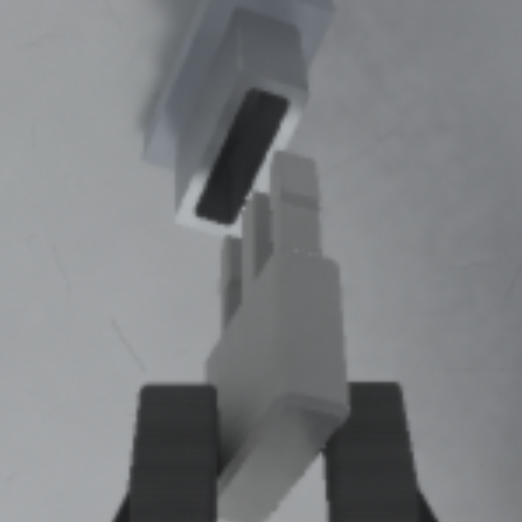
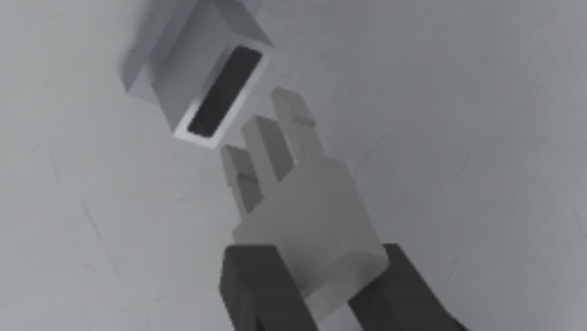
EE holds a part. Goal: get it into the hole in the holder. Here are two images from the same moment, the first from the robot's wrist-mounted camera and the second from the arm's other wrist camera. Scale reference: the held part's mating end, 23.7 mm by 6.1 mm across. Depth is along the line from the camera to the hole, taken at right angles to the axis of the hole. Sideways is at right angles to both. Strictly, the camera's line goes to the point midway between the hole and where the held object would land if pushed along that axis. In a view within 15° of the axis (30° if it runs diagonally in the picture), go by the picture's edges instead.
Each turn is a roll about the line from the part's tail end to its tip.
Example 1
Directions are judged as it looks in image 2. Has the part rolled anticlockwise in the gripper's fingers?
No
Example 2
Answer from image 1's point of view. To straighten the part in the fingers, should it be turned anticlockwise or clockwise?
Anticlockwise
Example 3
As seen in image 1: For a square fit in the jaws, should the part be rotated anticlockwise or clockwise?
Anticlockwise
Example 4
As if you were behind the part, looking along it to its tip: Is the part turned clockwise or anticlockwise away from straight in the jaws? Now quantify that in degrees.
Clockwise, 22°
